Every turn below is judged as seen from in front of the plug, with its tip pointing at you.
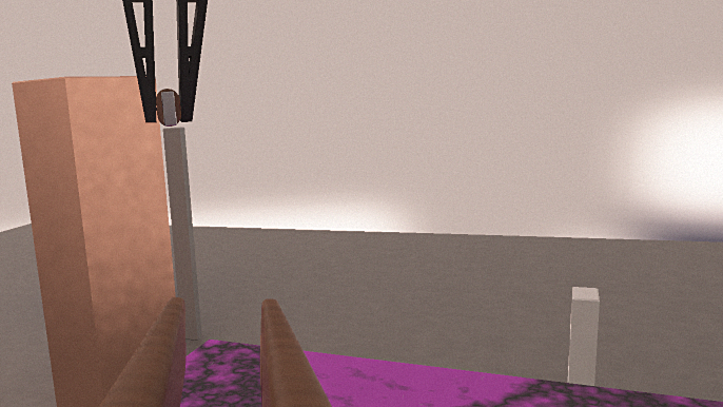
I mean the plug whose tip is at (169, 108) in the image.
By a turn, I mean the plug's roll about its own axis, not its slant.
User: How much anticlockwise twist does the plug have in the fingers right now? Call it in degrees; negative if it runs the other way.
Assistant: 4
